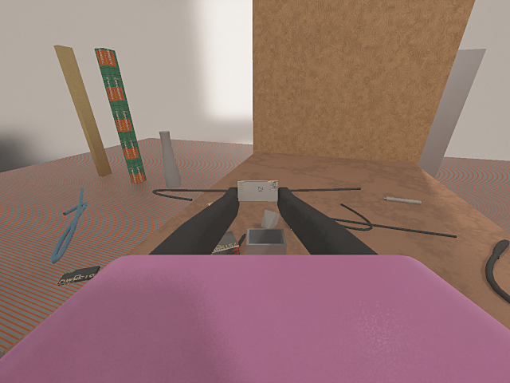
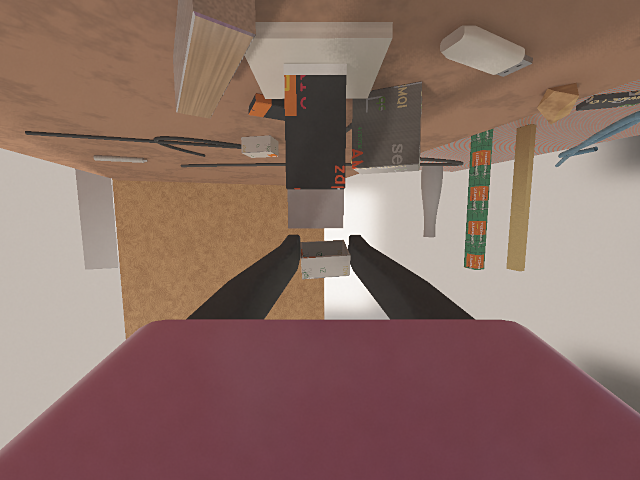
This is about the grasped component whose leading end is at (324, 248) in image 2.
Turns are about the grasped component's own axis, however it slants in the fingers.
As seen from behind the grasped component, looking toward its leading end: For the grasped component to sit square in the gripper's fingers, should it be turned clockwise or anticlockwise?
Anticlockwise
